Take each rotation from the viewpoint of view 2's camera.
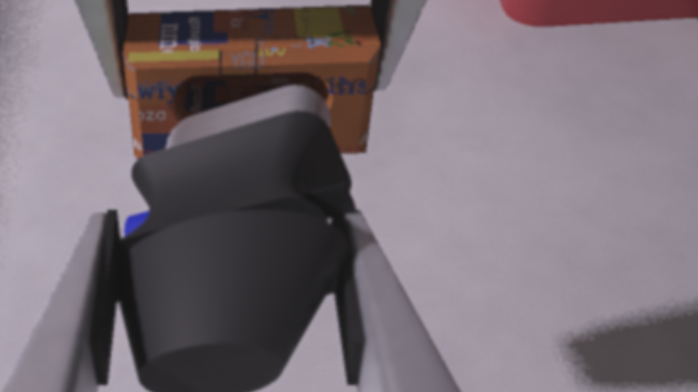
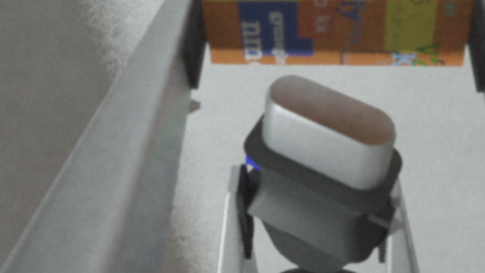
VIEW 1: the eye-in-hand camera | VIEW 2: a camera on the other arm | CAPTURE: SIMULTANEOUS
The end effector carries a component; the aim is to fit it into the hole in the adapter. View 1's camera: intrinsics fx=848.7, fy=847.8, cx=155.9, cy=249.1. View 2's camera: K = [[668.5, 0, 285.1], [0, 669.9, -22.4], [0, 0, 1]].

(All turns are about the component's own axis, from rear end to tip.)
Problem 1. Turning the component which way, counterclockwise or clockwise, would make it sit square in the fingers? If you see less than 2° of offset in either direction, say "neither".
counterclockwise
